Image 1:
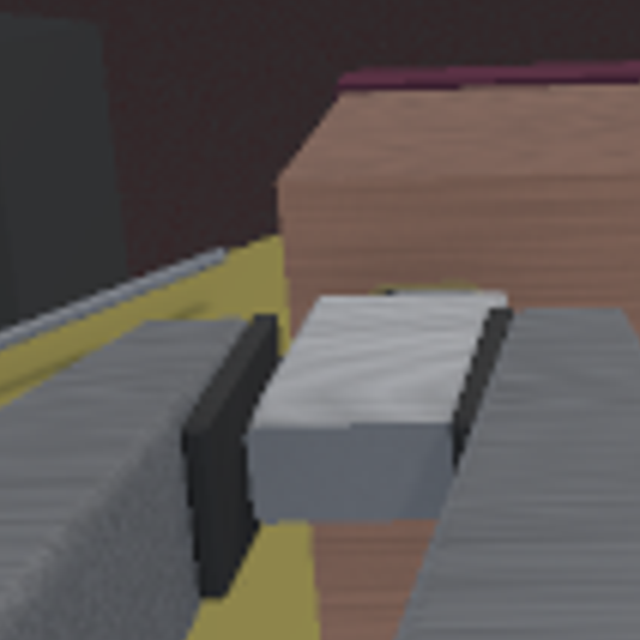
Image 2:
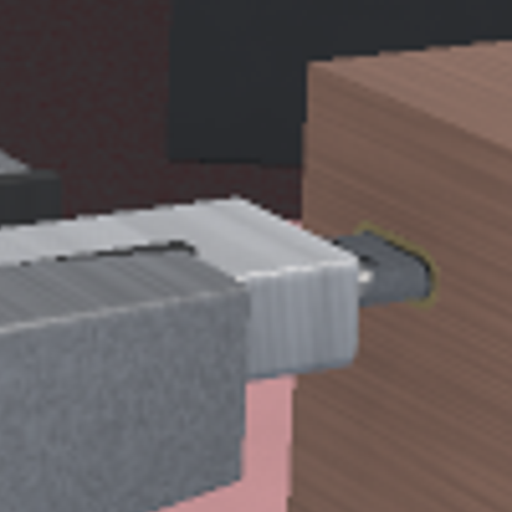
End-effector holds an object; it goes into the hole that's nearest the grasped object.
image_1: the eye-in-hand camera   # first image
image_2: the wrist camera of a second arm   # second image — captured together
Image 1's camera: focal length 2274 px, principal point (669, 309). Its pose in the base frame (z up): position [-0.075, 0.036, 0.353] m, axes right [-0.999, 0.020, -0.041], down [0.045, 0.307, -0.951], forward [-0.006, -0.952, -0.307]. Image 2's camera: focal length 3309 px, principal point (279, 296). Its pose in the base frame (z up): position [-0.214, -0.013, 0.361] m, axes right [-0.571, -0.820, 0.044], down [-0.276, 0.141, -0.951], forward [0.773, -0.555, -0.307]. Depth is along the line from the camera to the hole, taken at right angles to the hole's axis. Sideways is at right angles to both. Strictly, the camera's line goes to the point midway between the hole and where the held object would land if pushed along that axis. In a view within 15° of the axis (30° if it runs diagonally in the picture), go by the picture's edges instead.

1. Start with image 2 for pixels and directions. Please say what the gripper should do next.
It's lined up and straight, so slide it straight in.
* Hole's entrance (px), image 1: (426, 307)
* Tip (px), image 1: (427, 307)
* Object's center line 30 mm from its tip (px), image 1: (367, 447)
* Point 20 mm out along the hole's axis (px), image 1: (389, 395)
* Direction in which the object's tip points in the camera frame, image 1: [0.03, -0.31, 0.95]
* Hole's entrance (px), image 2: (394, 265)
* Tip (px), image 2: (392, 265)
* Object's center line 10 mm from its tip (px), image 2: (257, 285)
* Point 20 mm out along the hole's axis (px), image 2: (116, 306)
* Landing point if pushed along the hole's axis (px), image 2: (394, 264)
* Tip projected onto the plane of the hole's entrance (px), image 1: (427, 306)
